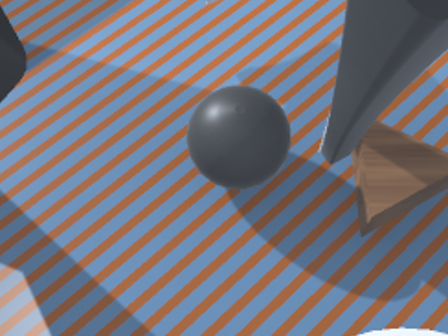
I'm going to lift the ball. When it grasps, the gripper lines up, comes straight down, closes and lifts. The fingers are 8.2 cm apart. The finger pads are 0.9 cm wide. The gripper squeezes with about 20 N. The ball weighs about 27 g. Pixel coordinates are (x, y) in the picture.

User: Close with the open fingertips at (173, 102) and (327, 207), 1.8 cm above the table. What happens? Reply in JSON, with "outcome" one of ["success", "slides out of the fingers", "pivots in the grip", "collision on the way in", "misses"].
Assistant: {"outcome": "success"}
